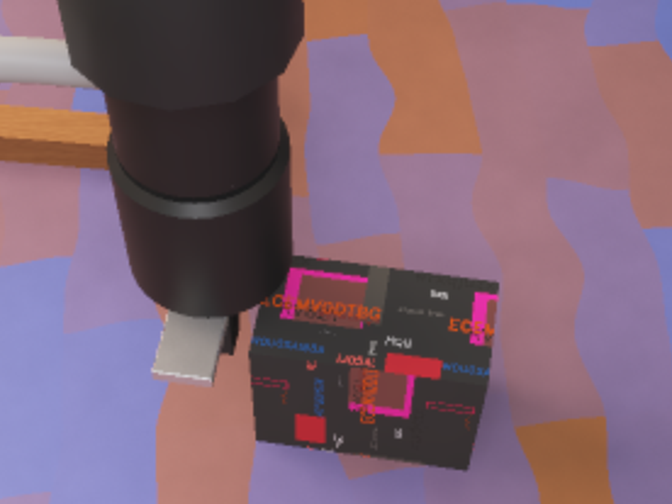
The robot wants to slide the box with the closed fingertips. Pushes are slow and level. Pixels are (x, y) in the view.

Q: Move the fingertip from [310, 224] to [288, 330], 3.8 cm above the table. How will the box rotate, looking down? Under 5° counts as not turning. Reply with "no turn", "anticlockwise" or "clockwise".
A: anticlockwise
